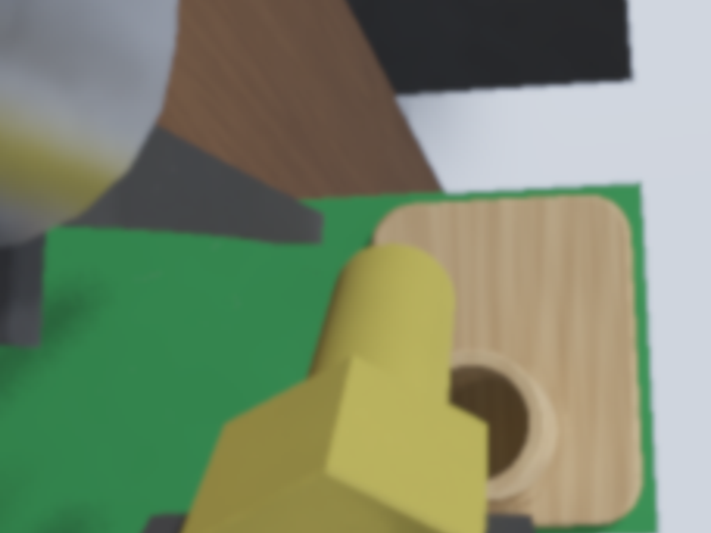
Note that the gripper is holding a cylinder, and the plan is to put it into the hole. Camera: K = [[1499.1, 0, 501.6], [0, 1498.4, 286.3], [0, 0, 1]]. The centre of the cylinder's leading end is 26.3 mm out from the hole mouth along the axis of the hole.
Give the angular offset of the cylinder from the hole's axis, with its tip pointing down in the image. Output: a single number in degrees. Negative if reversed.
-29

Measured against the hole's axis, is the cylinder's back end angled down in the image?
yes

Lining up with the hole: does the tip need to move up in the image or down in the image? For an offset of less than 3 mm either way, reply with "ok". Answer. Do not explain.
down

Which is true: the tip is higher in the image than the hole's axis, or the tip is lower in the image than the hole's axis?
higher

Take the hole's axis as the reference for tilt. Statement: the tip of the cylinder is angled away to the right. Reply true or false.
false
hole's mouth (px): (471, 423)
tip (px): (393, 301)
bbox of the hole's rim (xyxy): [412, 364, 530, 483]
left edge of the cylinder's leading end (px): (332, 304)
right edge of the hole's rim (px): (530, 423)
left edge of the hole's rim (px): (412, 423)
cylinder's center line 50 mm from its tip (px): (367, 439)
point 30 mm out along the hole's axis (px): (446, 413)
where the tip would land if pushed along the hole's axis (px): (420, 321)
